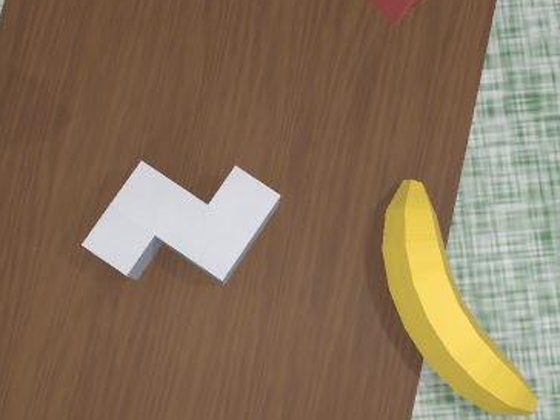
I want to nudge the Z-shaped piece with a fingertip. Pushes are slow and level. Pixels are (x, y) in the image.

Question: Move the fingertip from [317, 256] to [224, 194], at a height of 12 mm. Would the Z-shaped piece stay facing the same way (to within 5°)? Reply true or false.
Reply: false

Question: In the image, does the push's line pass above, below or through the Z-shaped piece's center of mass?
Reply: Above it

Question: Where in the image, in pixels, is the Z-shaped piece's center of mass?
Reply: [184, 225]
